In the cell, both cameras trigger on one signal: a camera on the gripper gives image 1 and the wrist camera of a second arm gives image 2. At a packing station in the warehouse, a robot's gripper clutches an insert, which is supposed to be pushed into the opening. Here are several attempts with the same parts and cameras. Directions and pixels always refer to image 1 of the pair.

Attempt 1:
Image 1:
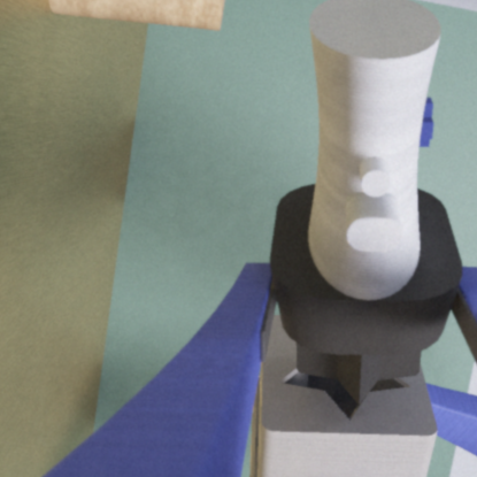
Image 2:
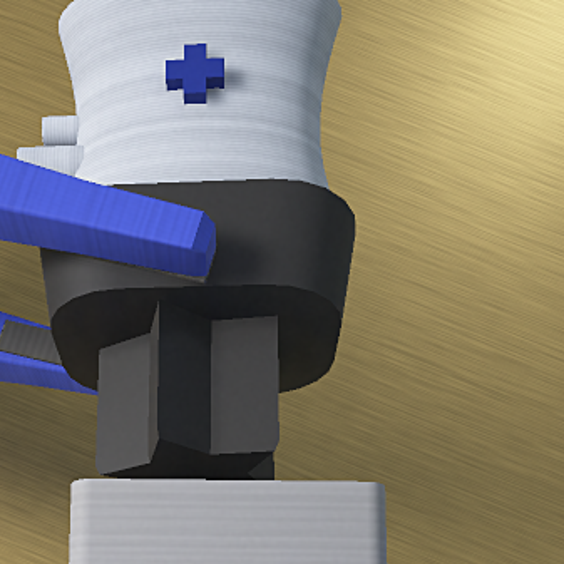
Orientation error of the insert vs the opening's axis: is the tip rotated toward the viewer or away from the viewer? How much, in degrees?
away, 1°
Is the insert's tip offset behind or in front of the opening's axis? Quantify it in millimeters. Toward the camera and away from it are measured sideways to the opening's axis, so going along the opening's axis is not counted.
in front, 3.2 mm
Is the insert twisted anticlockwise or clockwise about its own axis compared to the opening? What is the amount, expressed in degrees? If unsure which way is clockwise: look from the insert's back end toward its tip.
clockwise, 4°
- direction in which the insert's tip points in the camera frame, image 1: [0.01, 0.86, 0.51]

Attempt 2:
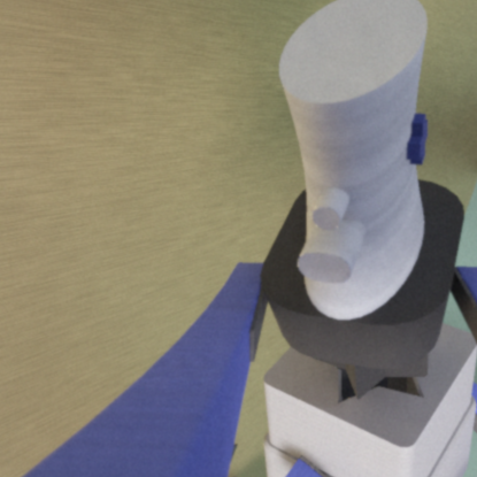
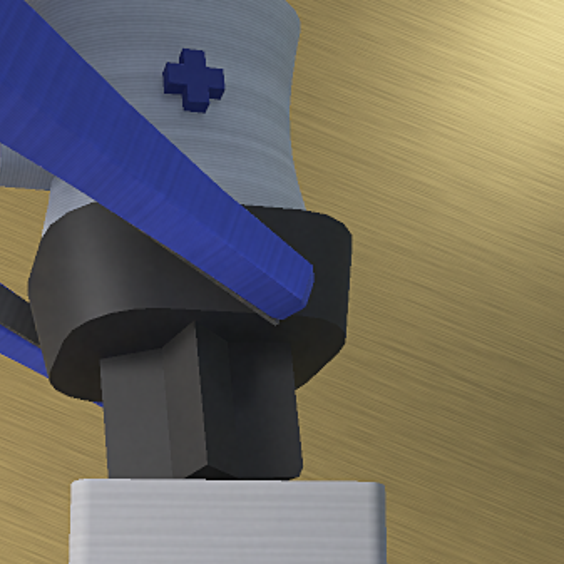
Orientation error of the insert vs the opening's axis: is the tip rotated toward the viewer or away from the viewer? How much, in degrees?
away, 5°
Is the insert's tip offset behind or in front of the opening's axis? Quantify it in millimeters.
in front, 2.0 mm
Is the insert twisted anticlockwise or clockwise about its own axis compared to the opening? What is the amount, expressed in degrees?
anticlockwise, 16°
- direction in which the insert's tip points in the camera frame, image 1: [0.10, 0.79, 0.61]

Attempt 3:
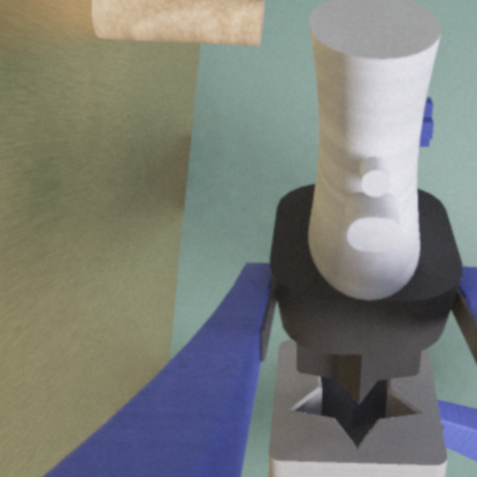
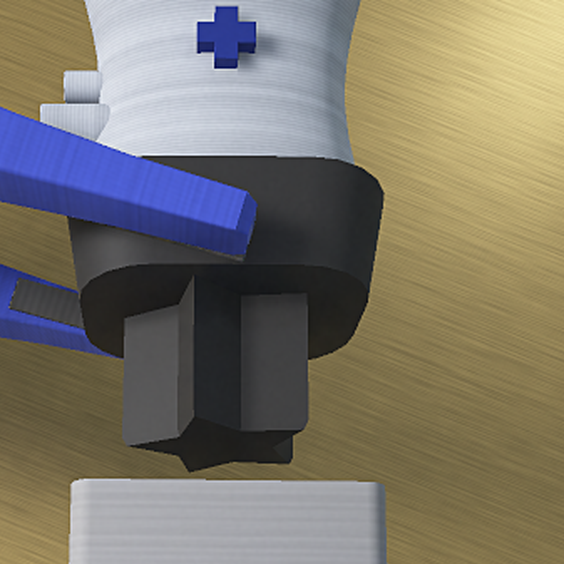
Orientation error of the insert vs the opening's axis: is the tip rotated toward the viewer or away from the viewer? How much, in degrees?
0°
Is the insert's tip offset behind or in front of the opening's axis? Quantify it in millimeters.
0.0 mm
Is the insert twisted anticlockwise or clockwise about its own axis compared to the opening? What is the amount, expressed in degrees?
0°
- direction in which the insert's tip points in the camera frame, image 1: [0.01, 0.86, 0.51]
